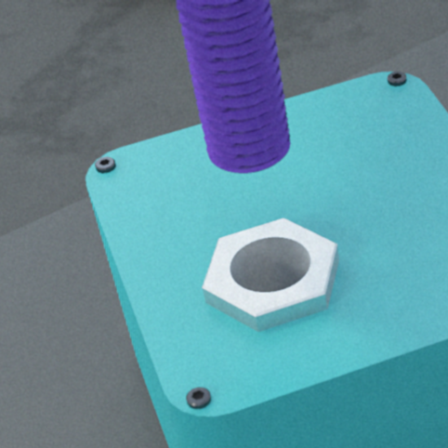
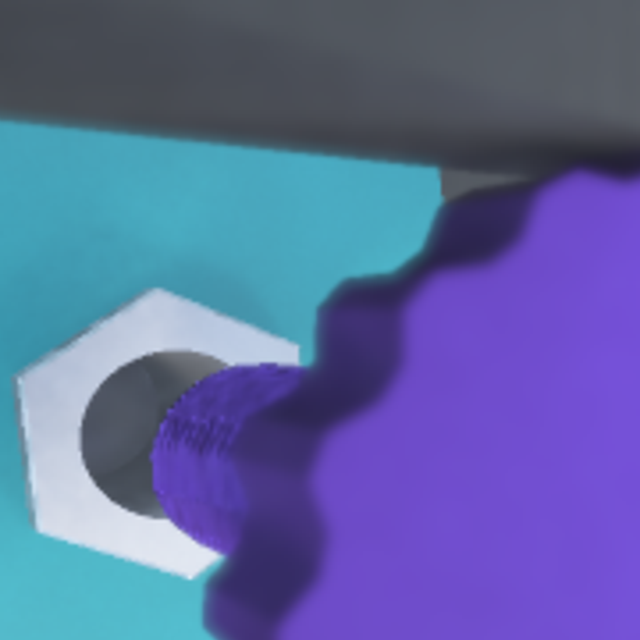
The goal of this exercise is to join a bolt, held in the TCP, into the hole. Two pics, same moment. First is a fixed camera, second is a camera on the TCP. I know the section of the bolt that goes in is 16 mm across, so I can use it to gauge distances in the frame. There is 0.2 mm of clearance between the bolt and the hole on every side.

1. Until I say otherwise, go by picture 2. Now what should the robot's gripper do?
It's lined up and straight, so slide it straight in.
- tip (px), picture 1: (249, 148)
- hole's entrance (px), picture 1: (270, 264)
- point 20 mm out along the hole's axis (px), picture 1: (256, 186)
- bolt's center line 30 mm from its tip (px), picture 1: (224, 7)
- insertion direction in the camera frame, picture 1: [0.08, 0.72, 0.69]
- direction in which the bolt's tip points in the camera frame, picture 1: [0.09, 0.72, 0.69]
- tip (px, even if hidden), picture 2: (255, 457)
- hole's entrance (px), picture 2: (175, 434)
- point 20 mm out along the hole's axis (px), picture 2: (227, 448)
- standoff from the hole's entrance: 29 mm
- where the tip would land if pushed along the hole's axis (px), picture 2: (176, 435)
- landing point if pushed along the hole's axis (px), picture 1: (269, 264)
